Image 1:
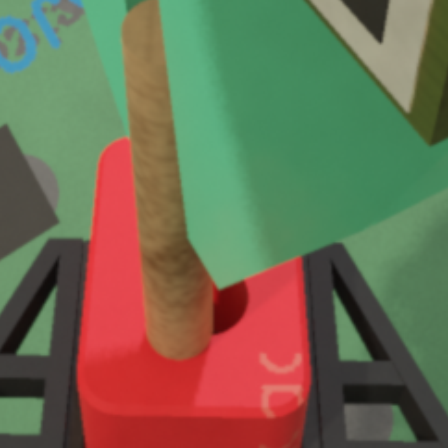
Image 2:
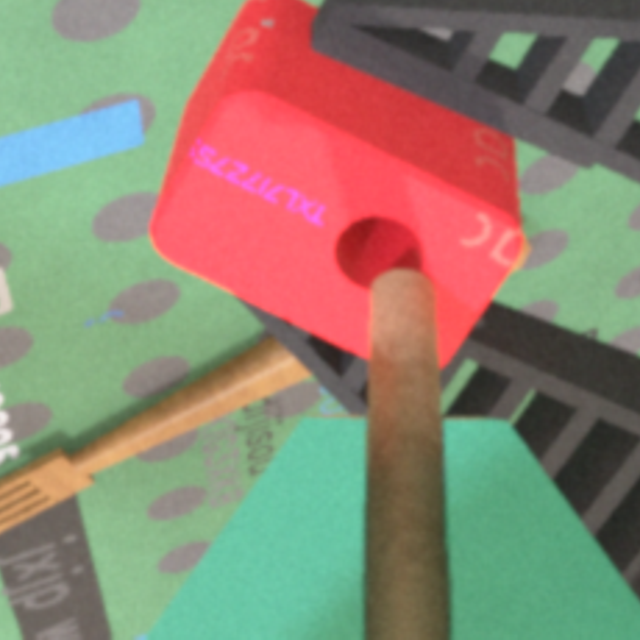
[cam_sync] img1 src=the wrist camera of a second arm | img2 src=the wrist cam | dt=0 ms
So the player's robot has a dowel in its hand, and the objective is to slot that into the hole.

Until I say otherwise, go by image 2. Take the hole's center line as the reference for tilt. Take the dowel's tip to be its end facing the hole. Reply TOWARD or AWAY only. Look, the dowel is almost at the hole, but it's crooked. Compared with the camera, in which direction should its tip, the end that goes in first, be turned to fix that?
AWAY

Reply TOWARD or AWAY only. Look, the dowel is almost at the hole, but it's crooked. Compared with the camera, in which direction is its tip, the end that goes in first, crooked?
TOWARD

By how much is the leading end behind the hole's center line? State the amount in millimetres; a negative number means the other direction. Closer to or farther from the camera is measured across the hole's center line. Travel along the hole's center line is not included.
3.4

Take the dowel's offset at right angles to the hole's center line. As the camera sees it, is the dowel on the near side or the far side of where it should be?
the far side

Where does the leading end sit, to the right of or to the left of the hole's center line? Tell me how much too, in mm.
2.2 mm right

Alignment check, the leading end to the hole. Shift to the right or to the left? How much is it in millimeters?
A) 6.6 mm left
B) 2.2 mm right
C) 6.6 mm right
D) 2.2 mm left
D

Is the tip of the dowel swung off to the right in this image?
No.

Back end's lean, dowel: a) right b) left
a

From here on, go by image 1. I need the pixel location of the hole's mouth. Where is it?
(204, 295)

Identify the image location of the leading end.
(179, 327)

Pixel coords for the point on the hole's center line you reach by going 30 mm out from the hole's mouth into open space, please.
(210, 51)

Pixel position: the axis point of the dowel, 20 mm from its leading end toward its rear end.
(173, 189)

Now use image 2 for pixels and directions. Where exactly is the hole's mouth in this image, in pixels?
(378, 254)

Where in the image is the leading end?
(403, 296)

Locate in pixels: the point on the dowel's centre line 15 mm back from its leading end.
(405, 447)

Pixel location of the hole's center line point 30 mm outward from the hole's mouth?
(358, 576)

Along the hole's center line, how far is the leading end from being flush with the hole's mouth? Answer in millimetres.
0.7 mm

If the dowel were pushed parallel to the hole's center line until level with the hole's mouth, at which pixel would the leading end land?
(403, 290)

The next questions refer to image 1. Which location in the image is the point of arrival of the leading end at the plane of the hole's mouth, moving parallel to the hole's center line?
(179, 331)
